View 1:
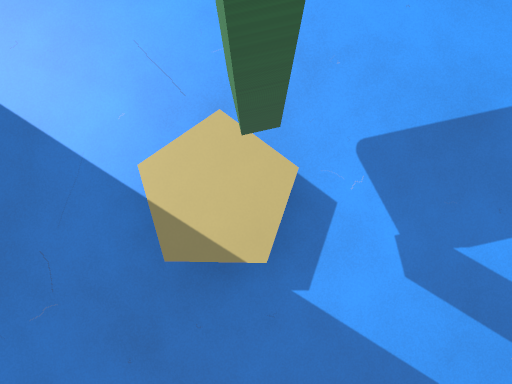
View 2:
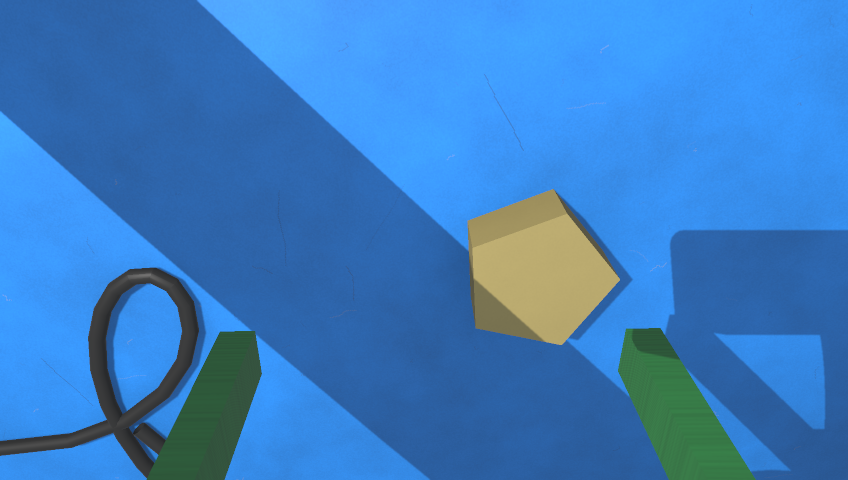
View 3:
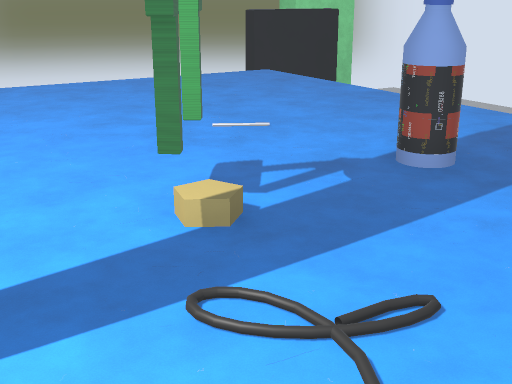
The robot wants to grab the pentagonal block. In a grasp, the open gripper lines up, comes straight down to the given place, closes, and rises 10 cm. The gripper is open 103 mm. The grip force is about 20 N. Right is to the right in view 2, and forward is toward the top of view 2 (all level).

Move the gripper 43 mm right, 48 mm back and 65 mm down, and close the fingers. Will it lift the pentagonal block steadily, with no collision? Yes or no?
No
